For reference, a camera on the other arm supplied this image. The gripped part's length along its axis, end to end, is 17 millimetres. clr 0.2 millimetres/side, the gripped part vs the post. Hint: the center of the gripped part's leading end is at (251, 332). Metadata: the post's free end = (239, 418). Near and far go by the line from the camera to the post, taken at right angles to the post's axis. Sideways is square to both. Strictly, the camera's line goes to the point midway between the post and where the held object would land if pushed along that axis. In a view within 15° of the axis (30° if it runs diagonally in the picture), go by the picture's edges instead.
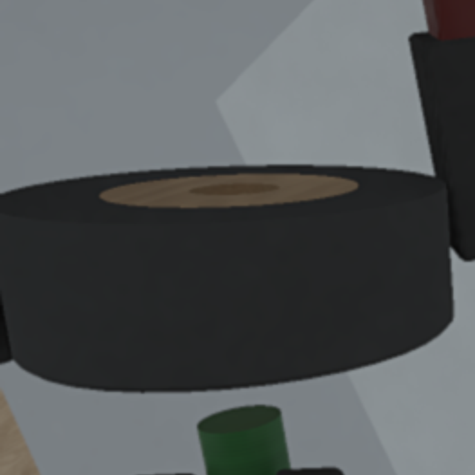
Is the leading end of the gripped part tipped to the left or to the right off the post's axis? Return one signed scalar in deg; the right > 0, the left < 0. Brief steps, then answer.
Leading end at (251, 332)
10 mm back along its center line: (242, 248)
If it were straight, that would be at (236, 249)
The difference has a component of 5.4 px to the right
At about 9.78 px/mm, that's 5.4 / 9.78 = 0.6 mm
Its tail end leans asin(0.6 / 10) = 3° that way, so its leading end points to the left
Final answer: -3

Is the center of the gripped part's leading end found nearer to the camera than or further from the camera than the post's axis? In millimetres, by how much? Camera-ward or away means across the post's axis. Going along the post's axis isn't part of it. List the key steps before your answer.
Leading end at (251, 332), post at (239, 418)
Gap along the axis ≈ 9.0 mm
Pushed straight on, it lands at (264, 404)
Its miss has a component of 9.7 px further from the camera
Scale that way ≈ 2.69 px/mm
Offset = 9.7 / 2.69 = 3.6 mm
Final answer: further, 3.6 mm

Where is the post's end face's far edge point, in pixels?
(237, 407)

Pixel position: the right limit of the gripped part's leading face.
(450, 312)

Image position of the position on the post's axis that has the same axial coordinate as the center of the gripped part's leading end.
(225, 344)
